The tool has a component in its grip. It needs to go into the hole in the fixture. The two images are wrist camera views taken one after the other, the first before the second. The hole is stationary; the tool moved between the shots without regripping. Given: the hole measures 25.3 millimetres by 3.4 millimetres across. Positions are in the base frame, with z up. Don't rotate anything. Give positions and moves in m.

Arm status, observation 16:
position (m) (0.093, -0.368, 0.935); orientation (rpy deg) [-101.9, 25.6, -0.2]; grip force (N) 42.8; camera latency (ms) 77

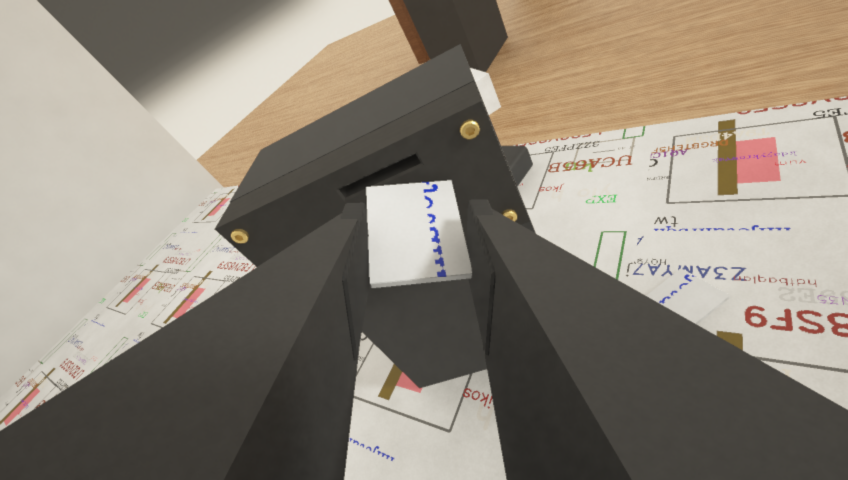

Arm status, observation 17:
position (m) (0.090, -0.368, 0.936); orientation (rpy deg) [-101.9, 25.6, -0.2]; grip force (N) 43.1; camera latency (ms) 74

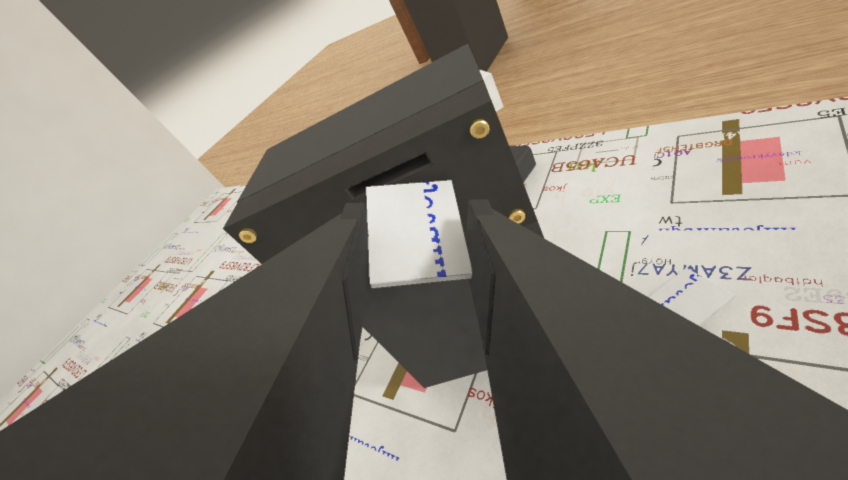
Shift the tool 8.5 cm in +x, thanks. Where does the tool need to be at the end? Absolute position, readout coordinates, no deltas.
(0.175, -0.368, 0.936)
